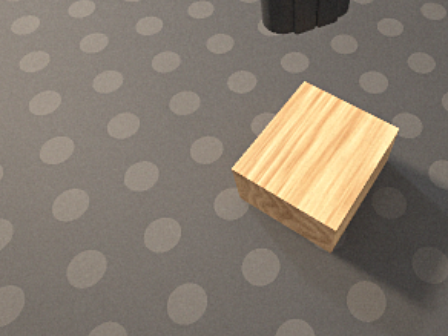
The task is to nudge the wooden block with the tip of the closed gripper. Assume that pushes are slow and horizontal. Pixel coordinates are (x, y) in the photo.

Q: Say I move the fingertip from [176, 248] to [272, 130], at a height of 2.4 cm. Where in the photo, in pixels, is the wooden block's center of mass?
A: [317, 164]

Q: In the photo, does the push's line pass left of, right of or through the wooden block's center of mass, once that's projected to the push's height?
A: Left of it

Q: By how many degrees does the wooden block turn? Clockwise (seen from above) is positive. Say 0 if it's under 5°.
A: 41
